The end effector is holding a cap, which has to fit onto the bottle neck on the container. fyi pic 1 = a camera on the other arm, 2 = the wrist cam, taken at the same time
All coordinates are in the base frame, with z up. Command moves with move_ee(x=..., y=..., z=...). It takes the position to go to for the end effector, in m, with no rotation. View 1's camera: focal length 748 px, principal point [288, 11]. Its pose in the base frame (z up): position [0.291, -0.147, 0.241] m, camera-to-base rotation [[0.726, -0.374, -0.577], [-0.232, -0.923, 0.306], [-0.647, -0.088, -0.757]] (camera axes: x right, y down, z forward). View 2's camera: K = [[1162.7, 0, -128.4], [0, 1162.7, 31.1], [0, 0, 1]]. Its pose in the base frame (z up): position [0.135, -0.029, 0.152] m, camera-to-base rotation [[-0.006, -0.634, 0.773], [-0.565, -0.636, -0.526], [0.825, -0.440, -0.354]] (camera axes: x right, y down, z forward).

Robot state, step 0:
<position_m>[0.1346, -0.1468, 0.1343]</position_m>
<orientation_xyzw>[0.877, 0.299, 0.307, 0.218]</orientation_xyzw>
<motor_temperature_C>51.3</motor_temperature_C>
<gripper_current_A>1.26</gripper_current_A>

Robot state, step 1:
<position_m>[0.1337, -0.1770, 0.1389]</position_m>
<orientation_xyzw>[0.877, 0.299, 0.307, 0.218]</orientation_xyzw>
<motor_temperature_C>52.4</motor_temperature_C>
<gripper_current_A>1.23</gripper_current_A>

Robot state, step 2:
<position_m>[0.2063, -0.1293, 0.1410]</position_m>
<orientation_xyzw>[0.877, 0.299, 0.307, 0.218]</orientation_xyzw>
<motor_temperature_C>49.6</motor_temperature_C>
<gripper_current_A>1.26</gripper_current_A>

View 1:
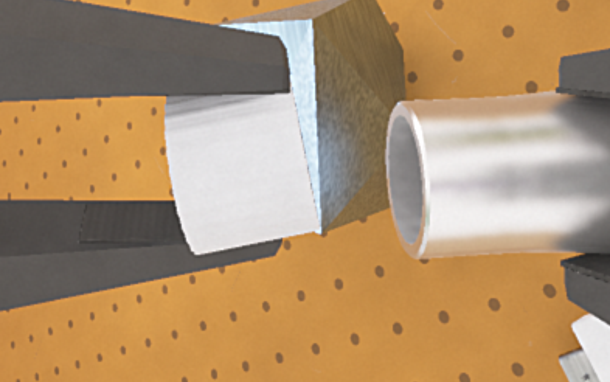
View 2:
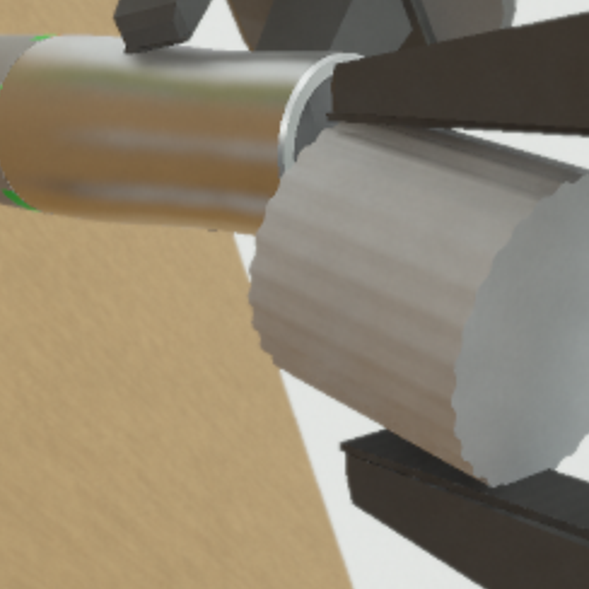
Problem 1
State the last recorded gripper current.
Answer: 1.26 A
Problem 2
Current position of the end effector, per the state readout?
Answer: [0.2063, -0.1293, 0.1410]
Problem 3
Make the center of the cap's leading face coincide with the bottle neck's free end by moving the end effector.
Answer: move_ee(x=0.2258, y=-0.1393, z=0.1439)
